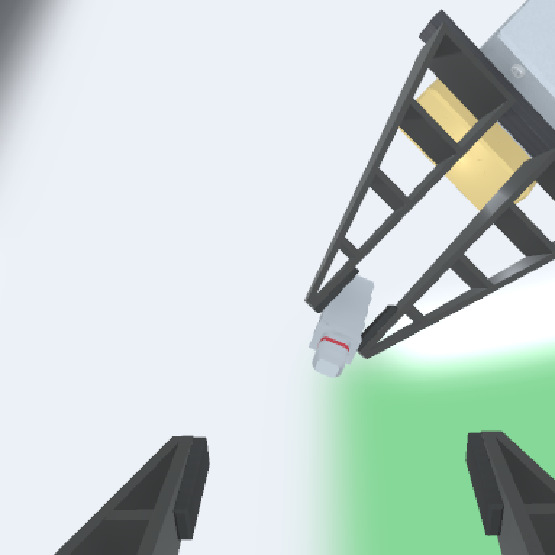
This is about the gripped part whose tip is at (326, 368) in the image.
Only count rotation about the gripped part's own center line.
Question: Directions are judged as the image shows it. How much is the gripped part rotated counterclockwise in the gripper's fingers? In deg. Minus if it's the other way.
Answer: +21
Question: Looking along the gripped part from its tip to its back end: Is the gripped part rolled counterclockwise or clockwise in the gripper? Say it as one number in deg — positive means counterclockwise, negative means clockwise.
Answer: +21
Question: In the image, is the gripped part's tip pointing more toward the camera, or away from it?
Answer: toward
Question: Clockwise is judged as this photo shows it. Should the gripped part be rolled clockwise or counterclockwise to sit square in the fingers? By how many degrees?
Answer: clockwise, 21°
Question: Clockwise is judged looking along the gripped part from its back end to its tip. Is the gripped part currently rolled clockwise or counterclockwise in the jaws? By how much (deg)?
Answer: clockwise, 21°
